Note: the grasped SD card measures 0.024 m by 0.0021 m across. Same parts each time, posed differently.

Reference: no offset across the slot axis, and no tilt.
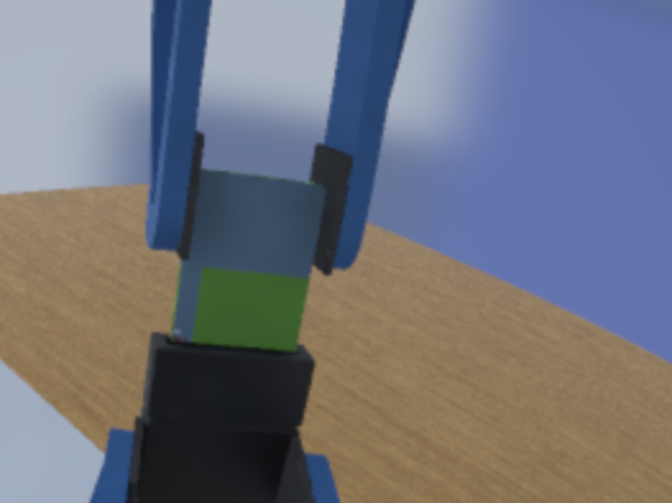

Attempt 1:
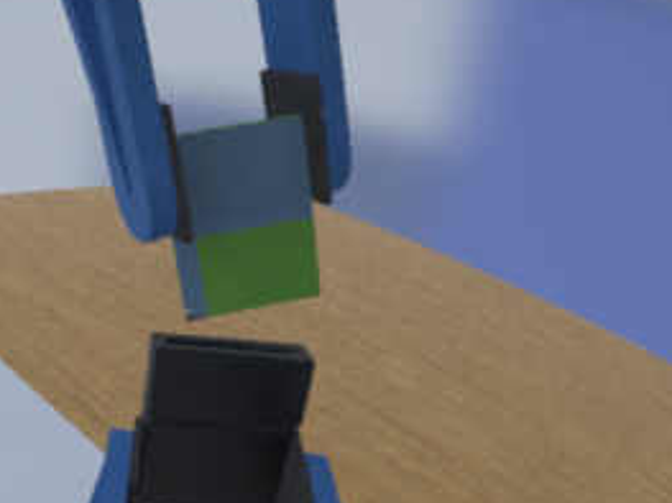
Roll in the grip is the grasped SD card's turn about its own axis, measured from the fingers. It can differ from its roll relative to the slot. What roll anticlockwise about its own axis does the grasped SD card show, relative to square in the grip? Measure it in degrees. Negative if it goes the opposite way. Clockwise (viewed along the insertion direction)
-15
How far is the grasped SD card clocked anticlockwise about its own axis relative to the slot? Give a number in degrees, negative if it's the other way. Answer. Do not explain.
+1
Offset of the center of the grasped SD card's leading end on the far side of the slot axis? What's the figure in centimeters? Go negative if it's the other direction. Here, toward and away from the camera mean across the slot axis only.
-0.74
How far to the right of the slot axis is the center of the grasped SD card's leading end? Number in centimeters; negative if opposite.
+0.24
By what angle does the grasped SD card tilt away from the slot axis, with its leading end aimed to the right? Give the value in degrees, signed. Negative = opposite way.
+15

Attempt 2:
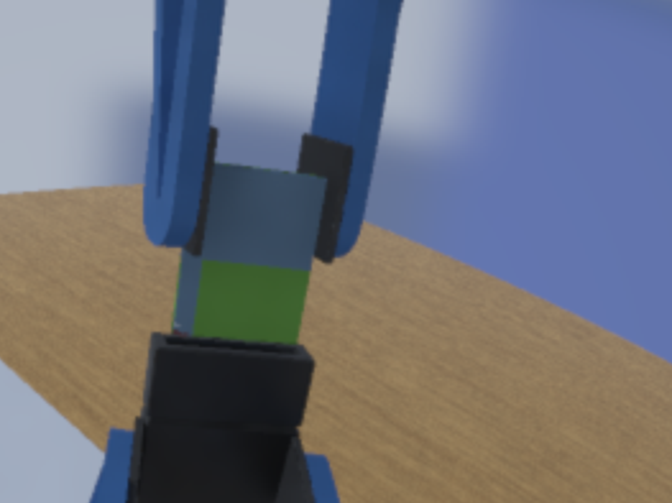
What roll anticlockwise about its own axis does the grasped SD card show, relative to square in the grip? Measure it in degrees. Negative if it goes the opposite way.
-11
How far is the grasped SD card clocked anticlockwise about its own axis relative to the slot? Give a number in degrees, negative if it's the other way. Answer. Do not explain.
0
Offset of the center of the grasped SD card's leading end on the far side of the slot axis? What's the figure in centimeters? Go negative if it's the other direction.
-0.02
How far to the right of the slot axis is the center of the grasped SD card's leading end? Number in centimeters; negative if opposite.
-0.01
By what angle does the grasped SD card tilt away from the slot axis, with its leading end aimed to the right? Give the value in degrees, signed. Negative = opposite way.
0

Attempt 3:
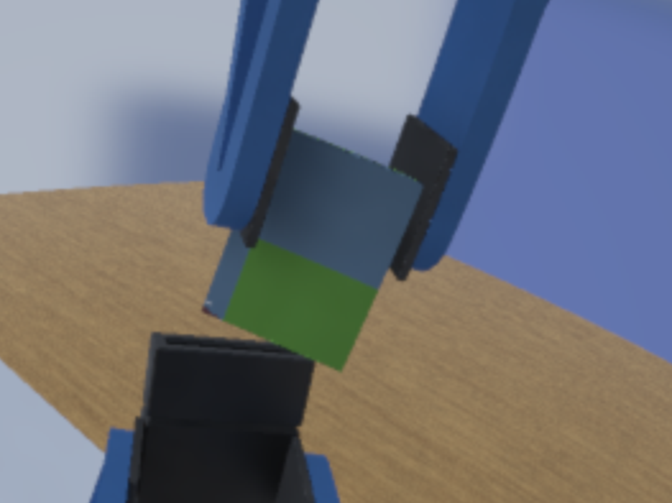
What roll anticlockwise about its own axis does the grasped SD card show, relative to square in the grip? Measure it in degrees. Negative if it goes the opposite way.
-24
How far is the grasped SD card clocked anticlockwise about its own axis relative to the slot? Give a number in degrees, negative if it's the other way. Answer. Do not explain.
-23
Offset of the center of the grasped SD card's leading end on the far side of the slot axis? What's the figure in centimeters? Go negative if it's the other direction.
-2.13
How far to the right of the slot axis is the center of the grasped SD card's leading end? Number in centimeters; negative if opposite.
+0.63
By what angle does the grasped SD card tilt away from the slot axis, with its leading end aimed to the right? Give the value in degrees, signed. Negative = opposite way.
-11

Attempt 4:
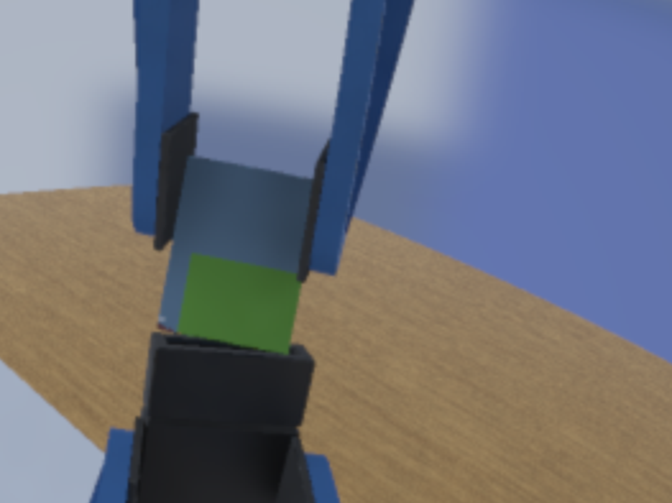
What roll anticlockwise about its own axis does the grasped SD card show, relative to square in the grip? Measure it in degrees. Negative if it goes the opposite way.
+11
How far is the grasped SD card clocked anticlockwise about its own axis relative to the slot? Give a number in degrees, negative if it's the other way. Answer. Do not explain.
-13
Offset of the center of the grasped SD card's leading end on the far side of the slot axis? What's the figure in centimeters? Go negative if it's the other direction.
-0.56
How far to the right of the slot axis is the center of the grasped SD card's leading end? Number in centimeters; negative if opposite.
-0.22
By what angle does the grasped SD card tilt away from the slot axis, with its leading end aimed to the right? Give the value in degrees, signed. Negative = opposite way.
-2

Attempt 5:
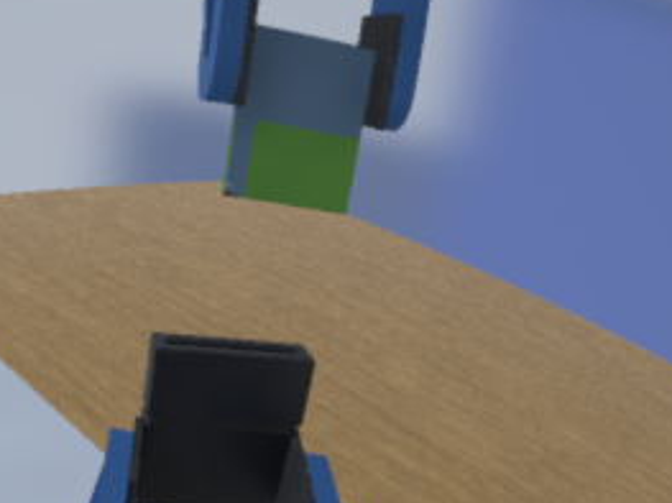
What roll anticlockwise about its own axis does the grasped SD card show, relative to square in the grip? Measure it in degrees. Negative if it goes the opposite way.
0
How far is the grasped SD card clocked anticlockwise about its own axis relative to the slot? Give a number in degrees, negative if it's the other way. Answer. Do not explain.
0
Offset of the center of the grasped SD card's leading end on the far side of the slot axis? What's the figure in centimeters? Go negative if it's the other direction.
+0.70
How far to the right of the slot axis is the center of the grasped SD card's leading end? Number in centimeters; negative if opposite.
+0.50
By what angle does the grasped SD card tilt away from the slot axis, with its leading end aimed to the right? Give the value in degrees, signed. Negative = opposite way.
-1

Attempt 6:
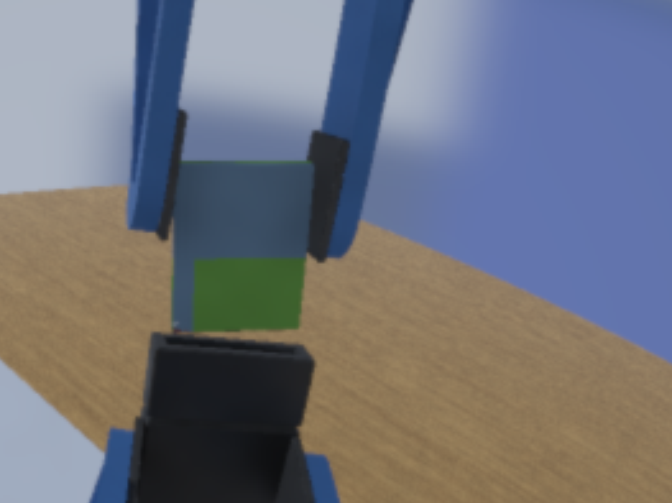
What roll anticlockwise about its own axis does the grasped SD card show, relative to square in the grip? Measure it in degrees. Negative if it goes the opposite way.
+1
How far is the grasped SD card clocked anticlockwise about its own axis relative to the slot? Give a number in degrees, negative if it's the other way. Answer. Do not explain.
0
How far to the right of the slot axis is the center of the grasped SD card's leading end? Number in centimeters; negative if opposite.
-0.01
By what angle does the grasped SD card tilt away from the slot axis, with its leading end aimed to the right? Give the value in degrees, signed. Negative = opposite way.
+5
